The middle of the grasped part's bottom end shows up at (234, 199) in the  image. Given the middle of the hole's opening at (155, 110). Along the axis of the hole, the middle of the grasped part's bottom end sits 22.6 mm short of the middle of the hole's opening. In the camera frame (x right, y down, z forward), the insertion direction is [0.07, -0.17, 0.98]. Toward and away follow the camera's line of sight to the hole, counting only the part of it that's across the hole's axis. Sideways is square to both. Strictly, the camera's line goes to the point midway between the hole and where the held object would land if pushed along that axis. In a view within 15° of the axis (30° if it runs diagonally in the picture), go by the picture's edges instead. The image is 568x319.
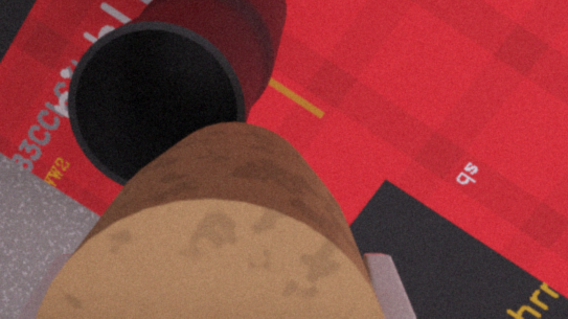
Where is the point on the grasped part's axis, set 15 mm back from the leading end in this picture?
(227, 255)
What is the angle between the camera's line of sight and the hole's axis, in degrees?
25°
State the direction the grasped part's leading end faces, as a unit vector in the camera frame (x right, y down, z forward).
[0.00, -0.14, 0.99]
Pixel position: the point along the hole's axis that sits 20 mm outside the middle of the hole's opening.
(120, 152)
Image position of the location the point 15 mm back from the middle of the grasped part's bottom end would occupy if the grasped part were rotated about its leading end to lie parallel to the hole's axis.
(218, 259)
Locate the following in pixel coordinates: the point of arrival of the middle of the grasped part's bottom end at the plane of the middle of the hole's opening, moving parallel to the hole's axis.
(250, 141)
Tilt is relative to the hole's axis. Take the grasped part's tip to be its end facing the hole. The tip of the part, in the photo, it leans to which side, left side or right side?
left
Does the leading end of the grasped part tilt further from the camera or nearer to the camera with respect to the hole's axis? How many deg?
further, 4°
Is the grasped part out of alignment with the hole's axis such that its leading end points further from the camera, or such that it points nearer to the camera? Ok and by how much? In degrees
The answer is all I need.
further, 4°
